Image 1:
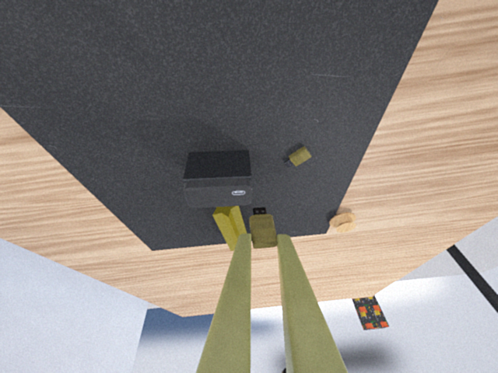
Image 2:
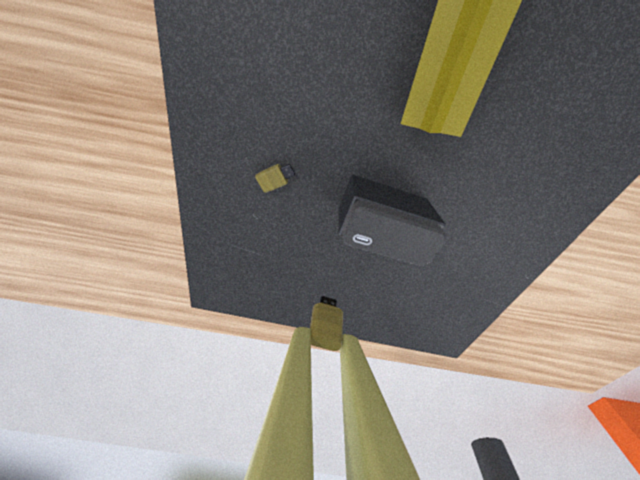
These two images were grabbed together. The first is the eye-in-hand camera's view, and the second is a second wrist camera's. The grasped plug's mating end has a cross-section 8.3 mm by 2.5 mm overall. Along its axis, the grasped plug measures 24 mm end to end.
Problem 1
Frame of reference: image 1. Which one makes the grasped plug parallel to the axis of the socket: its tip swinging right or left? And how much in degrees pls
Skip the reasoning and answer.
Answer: right, 1.5°
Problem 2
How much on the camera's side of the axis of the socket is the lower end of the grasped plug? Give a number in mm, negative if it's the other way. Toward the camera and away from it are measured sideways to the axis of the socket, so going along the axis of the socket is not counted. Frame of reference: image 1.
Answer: 18.9
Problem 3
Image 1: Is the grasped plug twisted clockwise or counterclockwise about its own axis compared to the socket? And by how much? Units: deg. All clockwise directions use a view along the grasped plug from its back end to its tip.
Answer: clockwise, 0.3°
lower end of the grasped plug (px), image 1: x=259, y=208
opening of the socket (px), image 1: x=238, y=192
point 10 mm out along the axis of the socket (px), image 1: x=239, y=202
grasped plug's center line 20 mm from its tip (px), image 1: x=264, y=237
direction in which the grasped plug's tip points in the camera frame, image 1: [-0.10, -0.73, 0.67]
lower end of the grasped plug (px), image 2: x=328, y=298
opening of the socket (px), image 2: x=362, y=239
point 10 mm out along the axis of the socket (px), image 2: x=364, y=250
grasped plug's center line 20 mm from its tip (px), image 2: x=325, y=334
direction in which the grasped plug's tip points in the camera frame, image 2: [0.09, -0.55, 0.83]
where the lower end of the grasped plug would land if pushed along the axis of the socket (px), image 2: x=330, y=260
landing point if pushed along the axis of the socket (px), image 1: x=254, y=174
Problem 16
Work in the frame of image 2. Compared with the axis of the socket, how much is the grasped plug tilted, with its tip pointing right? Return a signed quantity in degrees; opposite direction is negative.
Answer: 1.4
